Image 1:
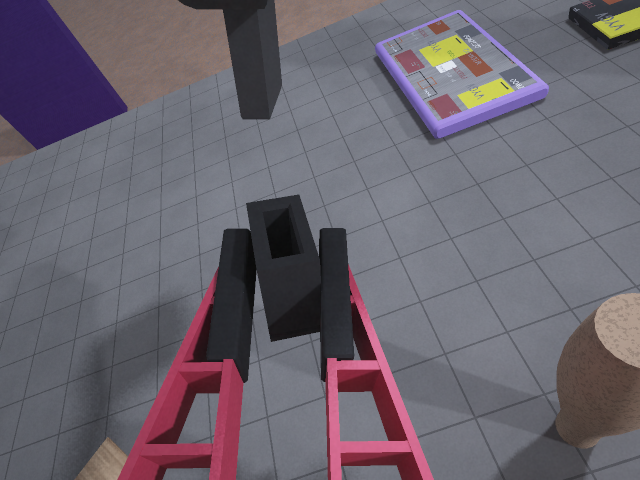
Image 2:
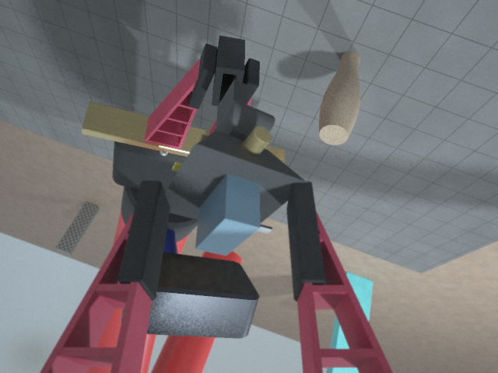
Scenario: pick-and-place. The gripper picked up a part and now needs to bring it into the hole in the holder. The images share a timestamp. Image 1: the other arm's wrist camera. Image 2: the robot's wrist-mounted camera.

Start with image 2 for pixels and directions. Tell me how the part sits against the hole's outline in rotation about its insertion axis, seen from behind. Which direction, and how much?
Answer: Clockwise, 18 degrees
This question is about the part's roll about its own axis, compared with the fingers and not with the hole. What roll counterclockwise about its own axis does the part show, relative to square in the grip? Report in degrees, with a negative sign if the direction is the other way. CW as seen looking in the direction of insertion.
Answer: -28
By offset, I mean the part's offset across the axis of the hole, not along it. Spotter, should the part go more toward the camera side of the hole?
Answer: No
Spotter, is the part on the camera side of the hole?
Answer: Yes
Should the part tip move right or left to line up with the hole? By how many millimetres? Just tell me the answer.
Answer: 2.1 mm left
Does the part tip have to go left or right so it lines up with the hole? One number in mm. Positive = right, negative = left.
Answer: -2.1
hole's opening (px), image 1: (280, 229)
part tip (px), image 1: (263, 102)
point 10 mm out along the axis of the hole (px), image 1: (274, 188)
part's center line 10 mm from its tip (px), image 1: (256, 47)
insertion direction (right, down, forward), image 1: [0.04, 0.72, 0.69]
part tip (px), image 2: (232, 95)
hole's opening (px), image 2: (227, 89)
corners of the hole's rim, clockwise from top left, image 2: (223, 74), (236, 76), (231, 102), (219, 101)
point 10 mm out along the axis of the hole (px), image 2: (226, 104)
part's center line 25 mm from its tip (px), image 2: (229, 146)
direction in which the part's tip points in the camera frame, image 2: [0.01, -0.83, 0.56]
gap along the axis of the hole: 20.3 mm
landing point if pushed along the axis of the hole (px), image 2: (233, 62)
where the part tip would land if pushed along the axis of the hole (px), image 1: (274, 189)
